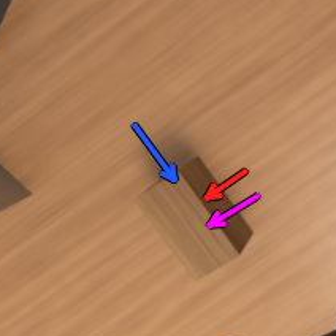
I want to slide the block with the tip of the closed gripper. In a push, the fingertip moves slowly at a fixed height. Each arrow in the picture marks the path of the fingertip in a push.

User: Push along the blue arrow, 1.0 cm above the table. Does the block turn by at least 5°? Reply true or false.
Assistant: false
